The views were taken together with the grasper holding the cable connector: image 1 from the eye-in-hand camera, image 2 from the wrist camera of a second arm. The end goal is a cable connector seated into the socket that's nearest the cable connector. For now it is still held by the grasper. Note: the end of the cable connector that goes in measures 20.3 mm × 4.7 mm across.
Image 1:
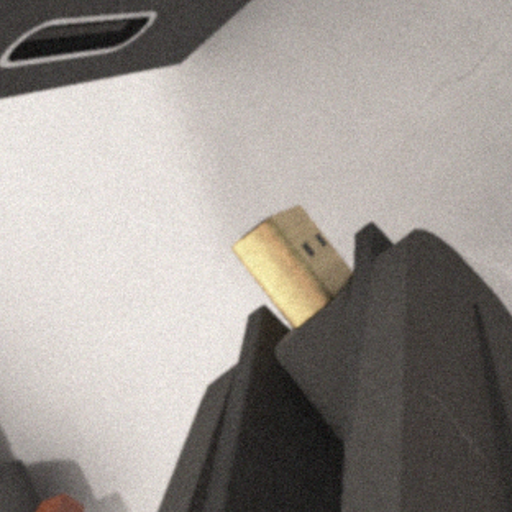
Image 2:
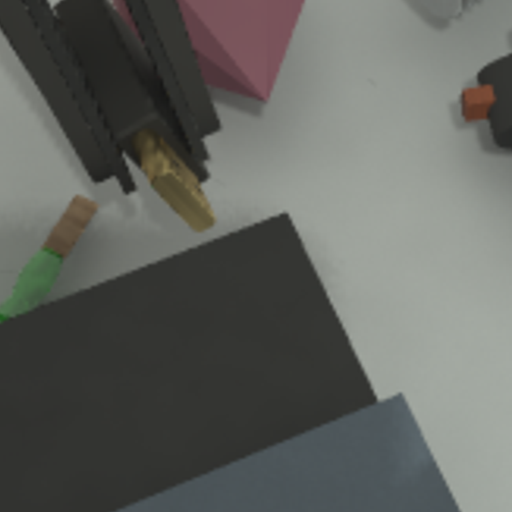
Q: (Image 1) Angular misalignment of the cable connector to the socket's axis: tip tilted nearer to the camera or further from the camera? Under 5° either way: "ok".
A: ok
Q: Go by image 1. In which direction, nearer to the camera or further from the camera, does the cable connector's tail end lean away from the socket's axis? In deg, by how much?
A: 0°
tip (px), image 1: (267, 223)
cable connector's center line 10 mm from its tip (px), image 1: (331, 305)
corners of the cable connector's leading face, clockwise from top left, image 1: (225, 249), (267, 216), (302, 202), (267, 229)
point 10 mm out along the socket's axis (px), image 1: (147, 120)
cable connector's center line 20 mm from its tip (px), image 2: (142, 114)
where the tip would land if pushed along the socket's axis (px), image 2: (238, 322)
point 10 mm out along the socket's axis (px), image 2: (221, 257)
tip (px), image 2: (185, 203)
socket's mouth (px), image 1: (84, 37)
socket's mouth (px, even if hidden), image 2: (244, 307)
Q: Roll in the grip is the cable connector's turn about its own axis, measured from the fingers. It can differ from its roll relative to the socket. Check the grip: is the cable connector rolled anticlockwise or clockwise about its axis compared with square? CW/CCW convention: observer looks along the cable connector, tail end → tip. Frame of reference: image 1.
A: clockwise
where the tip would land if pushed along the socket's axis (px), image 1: (117, 24)
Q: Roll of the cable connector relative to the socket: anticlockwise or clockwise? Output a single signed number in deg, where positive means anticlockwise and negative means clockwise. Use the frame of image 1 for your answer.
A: -16
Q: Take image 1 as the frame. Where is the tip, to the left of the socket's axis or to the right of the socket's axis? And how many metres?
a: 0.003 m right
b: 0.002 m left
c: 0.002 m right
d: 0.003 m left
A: a
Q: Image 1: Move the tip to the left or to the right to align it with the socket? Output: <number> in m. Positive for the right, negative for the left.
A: -0.003
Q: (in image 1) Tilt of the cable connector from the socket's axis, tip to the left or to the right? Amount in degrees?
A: 1° left
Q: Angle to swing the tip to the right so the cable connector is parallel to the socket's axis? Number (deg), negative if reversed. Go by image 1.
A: 1
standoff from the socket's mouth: 0.024 m
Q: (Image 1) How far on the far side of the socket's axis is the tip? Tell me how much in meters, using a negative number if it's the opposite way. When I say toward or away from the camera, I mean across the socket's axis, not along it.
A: 0.003
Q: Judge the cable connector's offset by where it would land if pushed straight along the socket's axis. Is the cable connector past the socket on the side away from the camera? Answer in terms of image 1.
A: Yes
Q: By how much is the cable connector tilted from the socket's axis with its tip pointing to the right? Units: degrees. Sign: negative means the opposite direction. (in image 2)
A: 1
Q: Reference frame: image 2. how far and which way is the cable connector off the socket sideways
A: 2 mm left
